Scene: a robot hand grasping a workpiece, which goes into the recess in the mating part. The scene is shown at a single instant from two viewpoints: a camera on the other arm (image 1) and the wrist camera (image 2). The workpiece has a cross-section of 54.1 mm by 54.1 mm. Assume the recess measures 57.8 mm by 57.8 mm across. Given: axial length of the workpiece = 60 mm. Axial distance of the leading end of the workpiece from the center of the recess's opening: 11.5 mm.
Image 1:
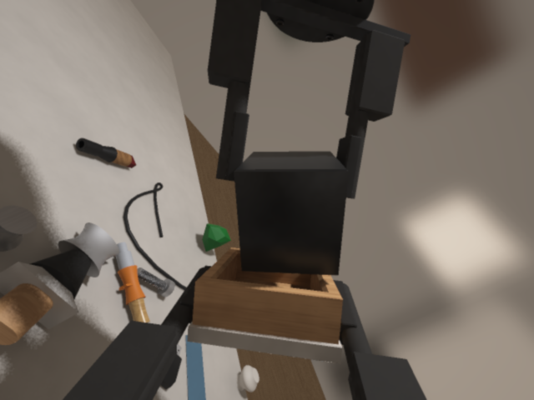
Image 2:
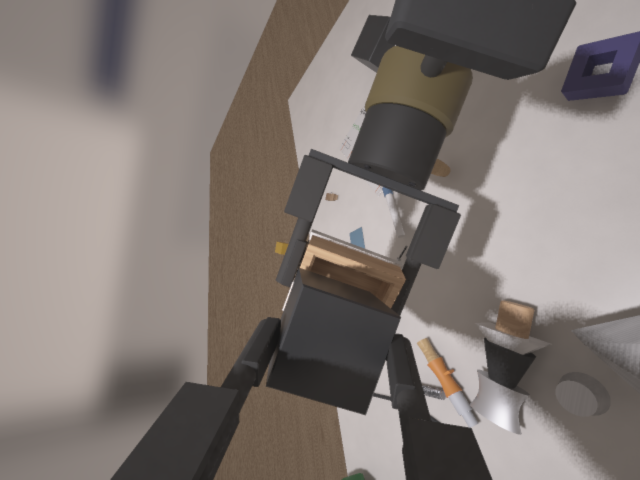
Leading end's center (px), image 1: [289, 248]
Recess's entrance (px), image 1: [272, 266]
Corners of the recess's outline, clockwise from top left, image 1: [238, 250], [312, 258], [324, 290], [214, 277]
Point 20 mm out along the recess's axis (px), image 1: [274, 235]
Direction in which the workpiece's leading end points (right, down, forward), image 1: [0.03, 0.93, 0.35]
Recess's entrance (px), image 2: [338, 304]
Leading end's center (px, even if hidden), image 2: [321, 315]
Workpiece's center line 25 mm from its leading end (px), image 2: [326, 327]
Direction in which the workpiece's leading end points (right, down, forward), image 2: [-0.10, -0.04, 0.99]
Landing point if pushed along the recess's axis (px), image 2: [323, 306]
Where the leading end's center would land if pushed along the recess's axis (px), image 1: [288, 265]

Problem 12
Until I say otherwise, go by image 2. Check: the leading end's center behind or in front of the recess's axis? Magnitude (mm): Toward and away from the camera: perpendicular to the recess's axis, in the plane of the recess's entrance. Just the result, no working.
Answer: 3 mm behind

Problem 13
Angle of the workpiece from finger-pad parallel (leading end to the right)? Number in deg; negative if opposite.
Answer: -12.8

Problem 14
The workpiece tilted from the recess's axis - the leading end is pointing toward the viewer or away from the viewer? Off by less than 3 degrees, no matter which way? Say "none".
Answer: Away

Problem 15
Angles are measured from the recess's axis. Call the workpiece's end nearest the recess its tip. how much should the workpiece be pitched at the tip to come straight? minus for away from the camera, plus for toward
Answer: +17.3°

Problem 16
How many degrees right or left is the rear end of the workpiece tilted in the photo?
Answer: 9.4° right.

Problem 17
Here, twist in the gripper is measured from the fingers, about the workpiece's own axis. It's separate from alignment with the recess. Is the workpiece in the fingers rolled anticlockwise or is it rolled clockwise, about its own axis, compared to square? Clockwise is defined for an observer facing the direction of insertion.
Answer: Clockwise

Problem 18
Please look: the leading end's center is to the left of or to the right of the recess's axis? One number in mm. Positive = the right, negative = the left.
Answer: -12

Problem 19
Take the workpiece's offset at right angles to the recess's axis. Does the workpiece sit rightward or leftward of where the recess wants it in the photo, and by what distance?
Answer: Leftward, 12 mm

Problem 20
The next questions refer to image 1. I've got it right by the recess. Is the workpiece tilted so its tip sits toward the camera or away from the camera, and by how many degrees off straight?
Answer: Tip away from the camera, 19.1°

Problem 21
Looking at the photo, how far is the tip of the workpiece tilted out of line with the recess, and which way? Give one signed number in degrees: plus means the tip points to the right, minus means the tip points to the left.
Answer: 4.5°

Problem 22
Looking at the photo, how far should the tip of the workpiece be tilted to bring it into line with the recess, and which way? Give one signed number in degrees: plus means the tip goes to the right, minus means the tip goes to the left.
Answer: -4.5°
